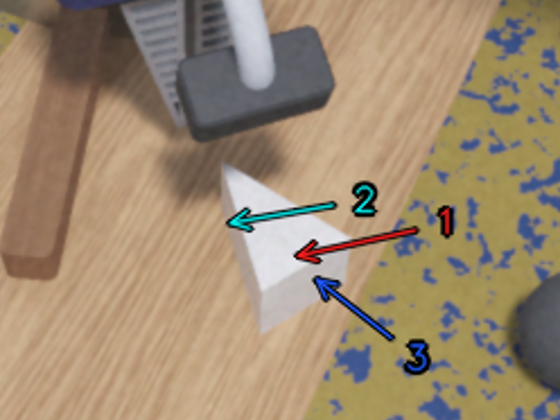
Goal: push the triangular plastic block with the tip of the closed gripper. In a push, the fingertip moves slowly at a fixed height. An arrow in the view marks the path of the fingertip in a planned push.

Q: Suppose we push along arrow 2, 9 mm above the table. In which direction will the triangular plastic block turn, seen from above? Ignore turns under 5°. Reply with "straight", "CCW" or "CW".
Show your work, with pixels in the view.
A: The push goes from [333, 205] to [230, 222].
In the view, it goes mostly left.
The center of mass is at [276, 252]. Projected to the push's height, it's at [275, 265].
The push's line passes above the center of mass.
Pushing left, above the center of mass, turns it counterclockwise.
Answer: CCW
